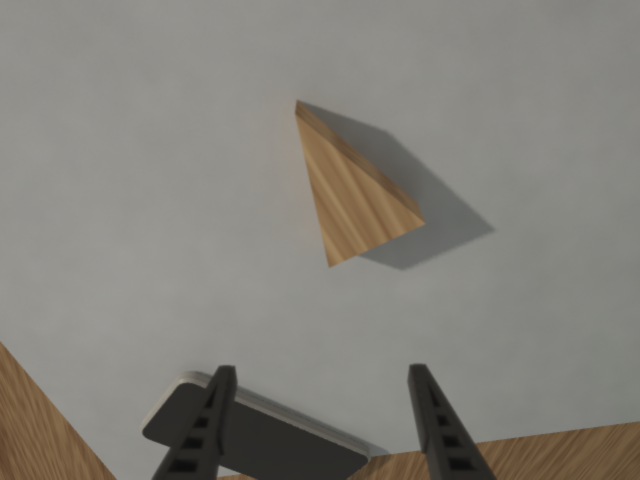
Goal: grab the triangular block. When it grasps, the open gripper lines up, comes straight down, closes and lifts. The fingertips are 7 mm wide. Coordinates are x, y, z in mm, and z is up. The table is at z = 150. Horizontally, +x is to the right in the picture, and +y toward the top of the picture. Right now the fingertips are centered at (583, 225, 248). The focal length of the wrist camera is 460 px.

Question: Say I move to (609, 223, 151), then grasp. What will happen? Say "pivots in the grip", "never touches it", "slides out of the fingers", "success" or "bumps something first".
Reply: bumps something first

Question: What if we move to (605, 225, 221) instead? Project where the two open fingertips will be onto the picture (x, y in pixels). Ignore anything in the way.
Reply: (314, 308) and (460, 307)

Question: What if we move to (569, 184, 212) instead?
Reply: (224, 371) and (346, 370)

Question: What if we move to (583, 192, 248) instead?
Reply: (246, 442) and (397, 441)

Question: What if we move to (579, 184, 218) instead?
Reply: (248, 383) and (374, 382)

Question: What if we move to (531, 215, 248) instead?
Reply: (60, 397) and (225, 396)
